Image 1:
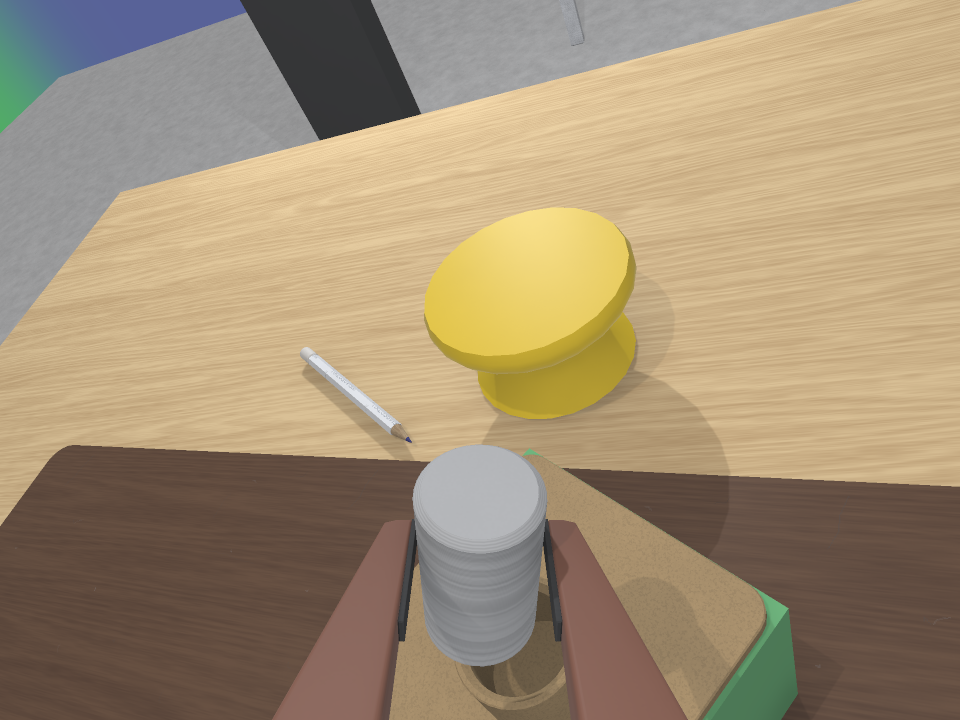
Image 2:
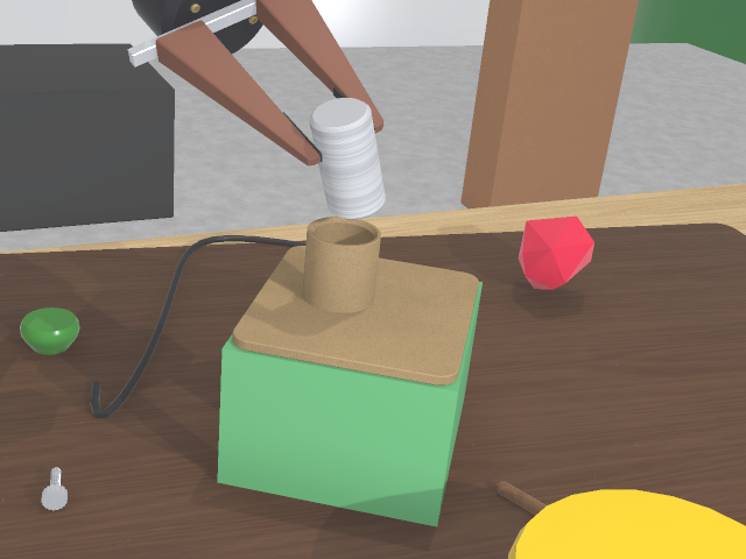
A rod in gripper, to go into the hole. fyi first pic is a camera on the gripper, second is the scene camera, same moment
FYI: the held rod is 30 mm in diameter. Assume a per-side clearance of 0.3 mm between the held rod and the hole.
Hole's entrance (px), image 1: (515, 637)
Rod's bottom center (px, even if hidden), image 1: (479, 615)
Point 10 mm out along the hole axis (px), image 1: (504, 623)
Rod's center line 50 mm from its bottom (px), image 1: (479, 502)
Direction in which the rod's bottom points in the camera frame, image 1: [0.00, 0.75, 0.67]
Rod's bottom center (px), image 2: (356, 203)
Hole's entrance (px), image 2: (344, 230)
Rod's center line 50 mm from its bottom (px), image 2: (341, 120)
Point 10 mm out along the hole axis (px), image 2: (345, 212)
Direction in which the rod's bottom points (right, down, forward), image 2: [0.14, 0.75, 0.65]
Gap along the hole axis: 15 mm
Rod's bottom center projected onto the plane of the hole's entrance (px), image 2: (354, 230)
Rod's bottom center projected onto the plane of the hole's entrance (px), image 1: (497, 636)
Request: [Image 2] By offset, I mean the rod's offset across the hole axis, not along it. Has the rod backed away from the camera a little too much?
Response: Yes
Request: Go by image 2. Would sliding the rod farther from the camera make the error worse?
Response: Yes
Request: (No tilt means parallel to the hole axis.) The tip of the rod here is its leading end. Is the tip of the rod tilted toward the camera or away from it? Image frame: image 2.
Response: away
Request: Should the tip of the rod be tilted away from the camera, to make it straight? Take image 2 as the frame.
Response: No
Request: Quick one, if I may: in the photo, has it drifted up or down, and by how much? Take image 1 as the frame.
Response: Up, 1 mm
